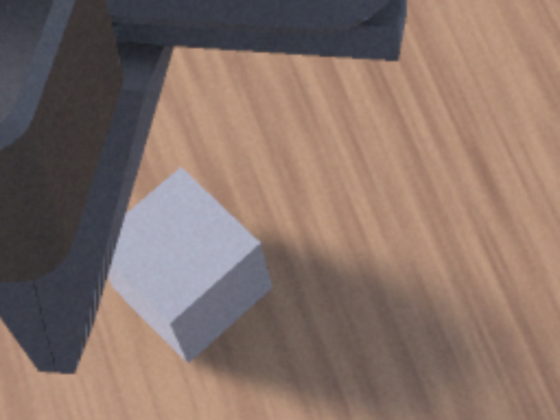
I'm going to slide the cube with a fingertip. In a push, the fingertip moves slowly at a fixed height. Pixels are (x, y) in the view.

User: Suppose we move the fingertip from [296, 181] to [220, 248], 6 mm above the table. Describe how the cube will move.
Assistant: It slides along with almost no turn.
